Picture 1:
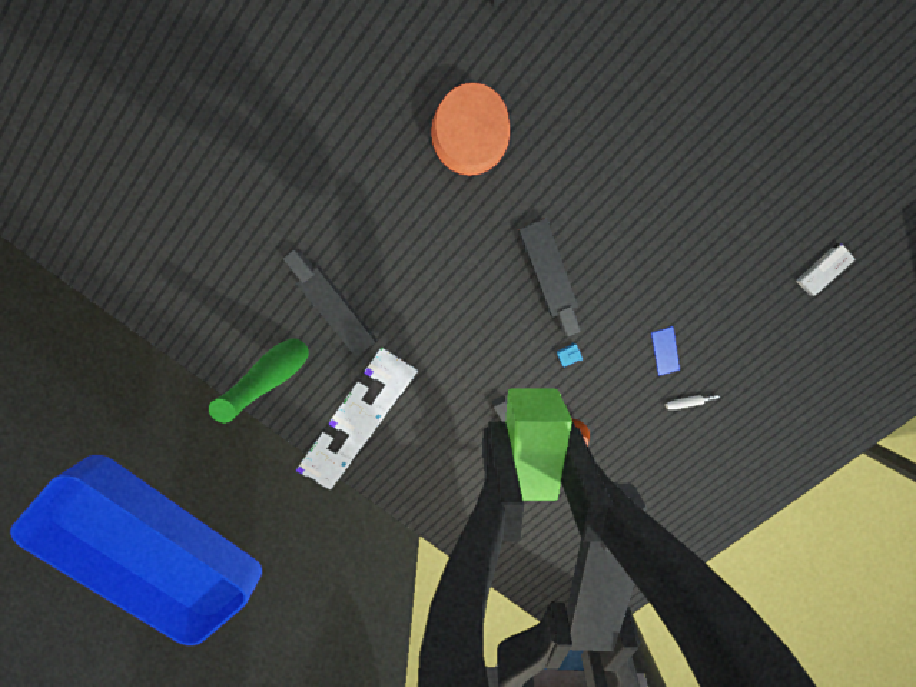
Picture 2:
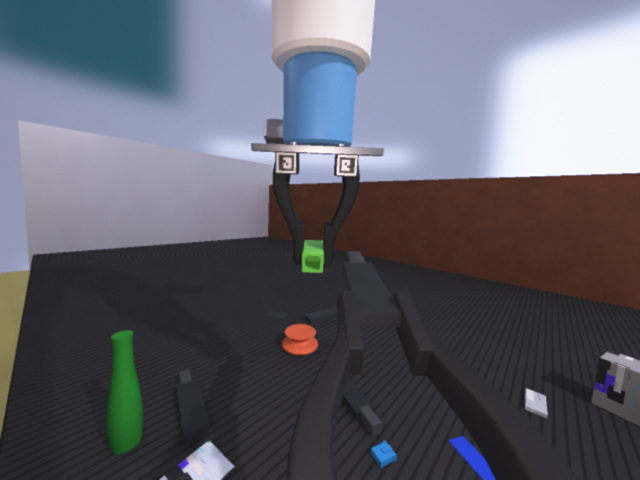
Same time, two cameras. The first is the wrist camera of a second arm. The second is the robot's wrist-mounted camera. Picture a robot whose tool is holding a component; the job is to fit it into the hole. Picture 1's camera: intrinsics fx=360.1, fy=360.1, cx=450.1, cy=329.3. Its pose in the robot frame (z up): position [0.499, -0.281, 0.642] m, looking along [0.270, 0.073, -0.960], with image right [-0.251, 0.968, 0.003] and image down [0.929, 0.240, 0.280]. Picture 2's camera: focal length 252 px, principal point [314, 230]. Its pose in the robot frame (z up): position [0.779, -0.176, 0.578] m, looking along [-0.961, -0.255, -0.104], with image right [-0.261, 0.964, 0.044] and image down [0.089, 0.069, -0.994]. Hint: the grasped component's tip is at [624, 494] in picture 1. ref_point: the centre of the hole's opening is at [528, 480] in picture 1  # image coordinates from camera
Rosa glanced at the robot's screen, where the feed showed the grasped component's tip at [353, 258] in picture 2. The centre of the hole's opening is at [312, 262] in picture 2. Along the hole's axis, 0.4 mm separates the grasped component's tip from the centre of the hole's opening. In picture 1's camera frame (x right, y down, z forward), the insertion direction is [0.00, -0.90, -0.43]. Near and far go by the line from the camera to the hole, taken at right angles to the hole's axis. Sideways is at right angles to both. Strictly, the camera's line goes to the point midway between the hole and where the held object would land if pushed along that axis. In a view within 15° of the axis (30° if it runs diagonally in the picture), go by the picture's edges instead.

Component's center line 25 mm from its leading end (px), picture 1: [612, 542]
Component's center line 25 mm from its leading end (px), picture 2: [357, 269]
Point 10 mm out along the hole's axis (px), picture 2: [312, 267]
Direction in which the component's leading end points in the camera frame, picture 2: [0.01, -0.22, 0.98]
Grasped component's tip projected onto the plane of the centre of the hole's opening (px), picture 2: [353, 257]
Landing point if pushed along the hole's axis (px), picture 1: [624, 494]

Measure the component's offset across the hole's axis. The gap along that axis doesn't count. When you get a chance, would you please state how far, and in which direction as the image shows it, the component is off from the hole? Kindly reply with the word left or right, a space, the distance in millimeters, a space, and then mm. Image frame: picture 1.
right 32.7 mm

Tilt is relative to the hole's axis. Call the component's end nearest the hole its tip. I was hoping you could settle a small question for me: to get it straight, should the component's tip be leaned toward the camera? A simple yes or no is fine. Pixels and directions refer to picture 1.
Yes

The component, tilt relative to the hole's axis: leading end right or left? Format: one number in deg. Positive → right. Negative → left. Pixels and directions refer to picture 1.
-1

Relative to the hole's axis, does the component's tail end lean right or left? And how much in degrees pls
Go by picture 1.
1 degree right

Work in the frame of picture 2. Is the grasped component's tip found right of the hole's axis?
Yes
